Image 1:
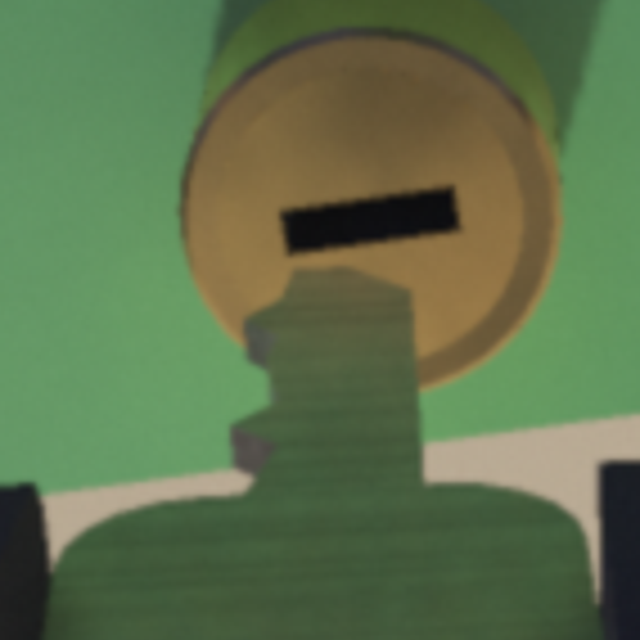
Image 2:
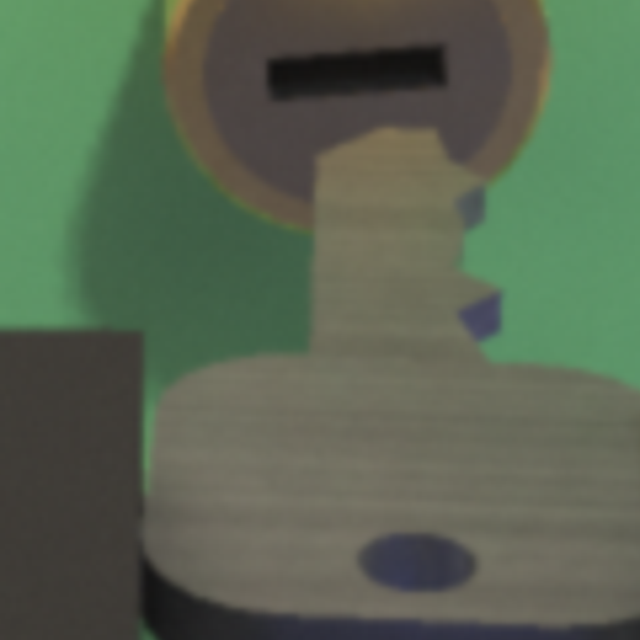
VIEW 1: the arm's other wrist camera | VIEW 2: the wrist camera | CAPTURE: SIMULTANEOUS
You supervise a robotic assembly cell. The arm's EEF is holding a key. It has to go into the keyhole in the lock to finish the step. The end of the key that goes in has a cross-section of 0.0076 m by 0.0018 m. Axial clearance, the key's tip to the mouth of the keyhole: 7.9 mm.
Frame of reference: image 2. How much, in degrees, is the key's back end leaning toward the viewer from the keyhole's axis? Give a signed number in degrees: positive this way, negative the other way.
3
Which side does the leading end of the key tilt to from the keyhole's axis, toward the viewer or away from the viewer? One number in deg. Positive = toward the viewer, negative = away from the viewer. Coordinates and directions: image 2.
-3
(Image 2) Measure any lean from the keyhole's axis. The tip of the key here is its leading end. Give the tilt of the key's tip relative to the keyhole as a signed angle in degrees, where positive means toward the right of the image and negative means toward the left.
+2°
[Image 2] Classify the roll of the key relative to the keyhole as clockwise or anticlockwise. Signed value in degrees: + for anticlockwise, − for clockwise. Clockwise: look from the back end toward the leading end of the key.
-6
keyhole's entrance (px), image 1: (370, 220)
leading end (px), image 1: (321, 288)
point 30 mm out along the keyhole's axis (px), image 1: (344, 489)
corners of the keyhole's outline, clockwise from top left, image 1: (278, 209), (454, 184), (461, 231), (286, 256)
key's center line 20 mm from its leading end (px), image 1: (322, 497)
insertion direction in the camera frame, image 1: [0.02, -0.50, 0.87]
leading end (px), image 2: (407, 149)
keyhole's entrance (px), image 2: (356, 72)
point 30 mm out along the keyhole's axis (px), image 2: (386, 421)
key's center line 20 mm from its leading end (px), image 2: (411, 365)
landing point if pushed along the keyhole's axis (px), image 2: (398, 68)
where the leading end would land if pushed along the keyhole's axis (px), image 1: (329, 227)
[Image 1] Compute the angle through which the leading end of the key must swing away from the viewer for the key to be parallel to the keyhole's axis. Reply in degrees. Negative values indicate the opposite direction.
2
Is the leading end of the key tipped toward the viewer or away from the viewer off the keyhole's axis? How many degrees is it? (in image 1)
2° toward
